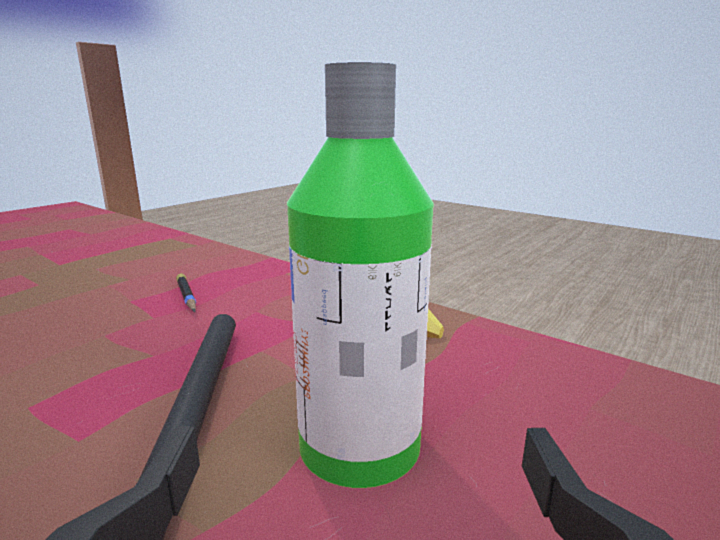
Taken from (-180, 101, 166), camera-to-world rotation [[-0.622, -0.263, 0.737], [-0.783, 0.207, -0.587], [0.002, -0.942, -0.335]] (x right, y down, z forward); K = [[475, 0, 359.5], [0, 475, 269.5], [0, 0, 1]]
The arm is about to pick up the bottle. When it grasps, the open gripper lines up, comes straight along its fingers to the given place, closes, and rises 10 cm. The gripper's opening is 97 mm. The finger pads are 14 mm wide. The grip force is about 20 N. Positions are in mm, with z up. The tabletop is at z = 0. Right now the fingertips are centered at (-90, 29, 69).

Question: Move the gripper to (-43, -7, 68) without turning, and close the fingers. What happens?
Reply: A finger catches its edge, and pushes it aside.

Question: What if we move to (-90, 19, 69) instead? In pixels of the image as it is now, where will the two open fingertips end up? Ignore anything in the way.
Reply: (231, 431) and (543, 432)

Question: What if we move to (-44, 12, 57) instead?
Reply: (202, 391) and (444, 392)

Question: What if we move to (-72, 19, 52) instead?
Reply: (214, 447) and (491, 448)

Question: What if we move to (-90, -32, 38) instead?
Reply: (358, 445) and (604, 446)

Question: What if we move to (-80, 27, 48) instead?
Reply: (201, 478) and (494, 479)

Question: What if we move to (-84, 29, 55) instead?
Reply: (195, 472) and (502, 473)

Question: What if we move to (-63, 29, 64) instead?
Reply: (170, 415) and (452, 416)
